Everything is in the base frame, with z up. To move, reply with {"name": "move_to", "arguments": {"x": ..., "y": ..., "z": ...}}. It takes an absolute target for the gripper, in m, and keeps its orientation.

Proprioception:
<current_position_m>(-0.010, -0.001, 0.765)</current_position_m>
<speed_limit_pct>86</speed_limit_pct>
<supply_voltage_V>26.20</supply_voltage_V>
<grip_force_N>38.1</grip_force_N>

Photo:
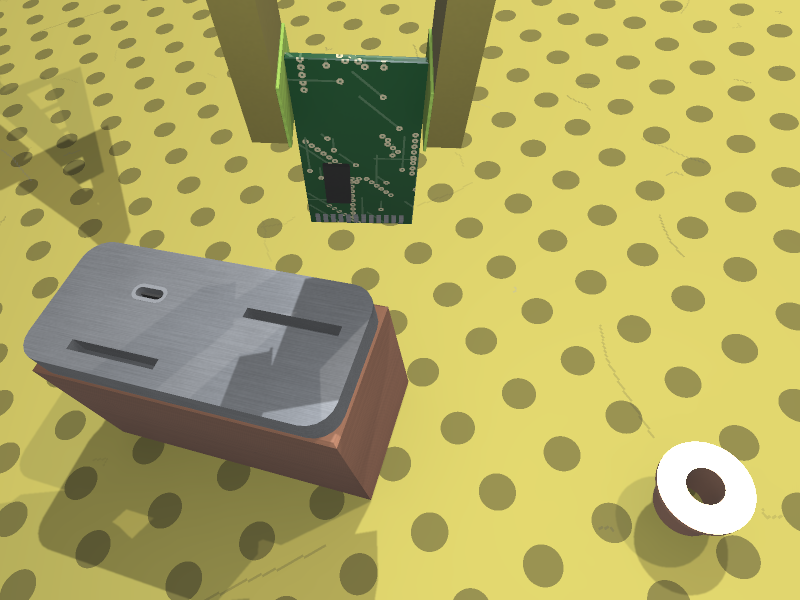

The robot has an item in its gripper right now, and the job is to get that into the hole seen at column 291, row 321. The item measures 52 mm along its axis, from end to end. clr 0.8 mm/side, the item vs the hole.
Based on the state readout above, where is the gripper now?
(-0.010, -0.001, 0.765)
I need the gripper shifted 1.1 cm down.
{"name": "move_to", "arguments": {"x": -0.010, "y": -0.001, "z": 0.754}}
